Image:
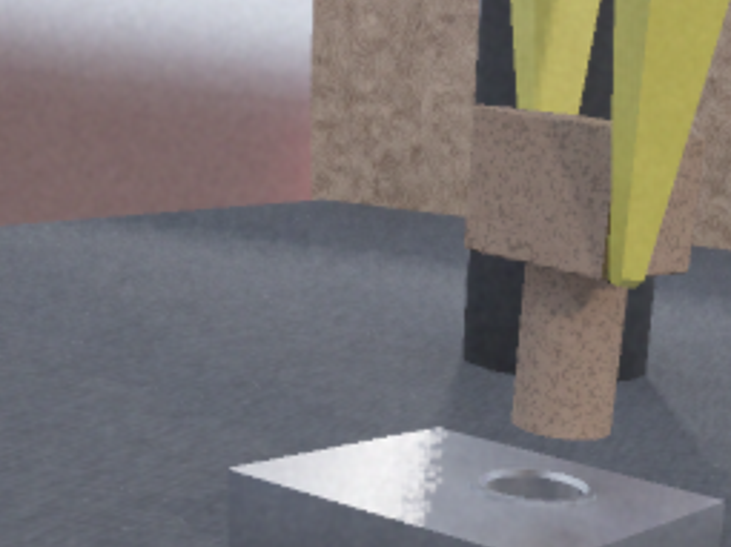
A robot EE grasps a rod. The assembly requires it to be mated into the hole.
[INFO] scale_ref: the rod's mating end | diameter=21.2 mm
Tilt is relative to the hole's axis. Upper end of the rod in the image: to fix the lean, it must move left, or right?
left
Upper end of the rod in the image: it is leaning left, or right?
right
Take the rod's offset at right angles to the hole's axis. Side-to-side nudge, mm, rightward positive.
-5 mm
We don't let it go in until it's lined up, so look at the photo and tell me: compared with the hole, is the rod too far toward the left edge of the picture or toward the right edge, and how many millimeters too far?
Toward the right edge, 5 mm
